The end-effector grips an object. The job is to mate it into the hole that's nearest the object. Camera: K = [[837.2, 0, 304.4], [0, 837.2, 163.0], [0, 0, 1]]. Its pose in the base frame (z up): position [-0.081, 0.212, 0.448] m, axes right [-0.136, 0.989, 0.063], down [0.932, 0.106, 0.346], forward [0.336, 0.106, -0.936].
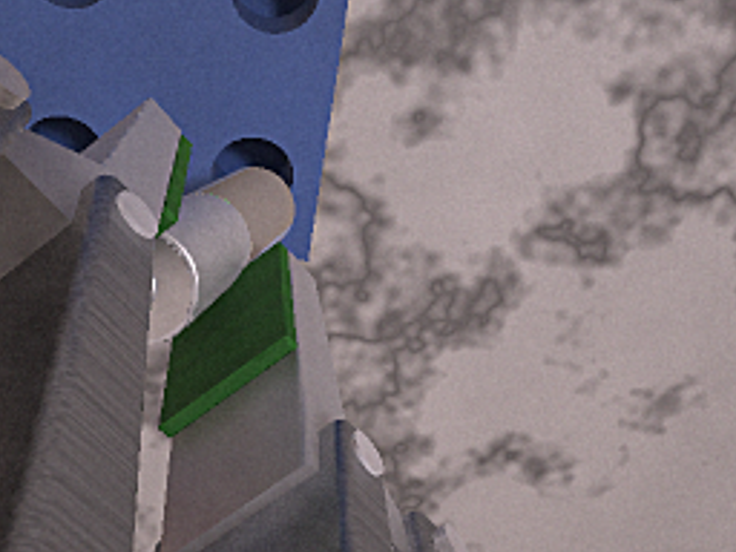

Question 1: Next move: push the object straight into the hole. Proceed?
Not yet. Swing the object's tail end 16° to the right and 13° away from the viewer, pivoting on its tip. Move the object 0.6 mm away from the viewer. Then slide it straight in.
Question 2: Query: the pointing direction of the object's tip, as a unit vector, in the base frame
[0.18, 0.30, -0.94]
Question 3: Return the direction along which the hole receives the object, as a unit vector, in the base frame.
[0.00, 0.00, -1.00]
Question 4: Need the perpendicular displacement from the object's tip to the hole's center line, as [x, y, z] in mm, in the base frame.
[0.7, -0.3, 0.0]
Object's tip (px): (254, 207)
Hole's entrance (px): (252, 176)
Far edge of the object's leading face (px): (252, 247)
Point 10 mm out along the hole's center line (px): (252, 196)
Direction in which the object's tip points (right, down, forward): [0.21, -0.13, 0.97]
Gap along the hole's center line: 16.6 mm
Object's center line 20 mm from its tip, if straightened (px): (255, 260)
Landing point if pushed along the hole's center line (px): (254, 173)
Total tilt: 20°
